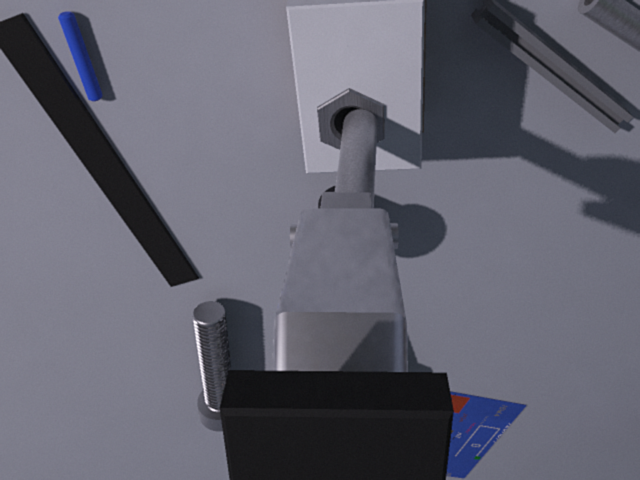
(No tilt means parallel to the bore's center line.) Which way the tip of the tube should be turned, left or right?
It should be turned to the left.

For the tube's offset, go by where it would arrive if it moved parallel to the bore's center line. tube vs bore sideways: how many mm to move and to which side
3.1 mm, left

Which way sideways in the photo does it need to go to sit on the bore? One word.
left
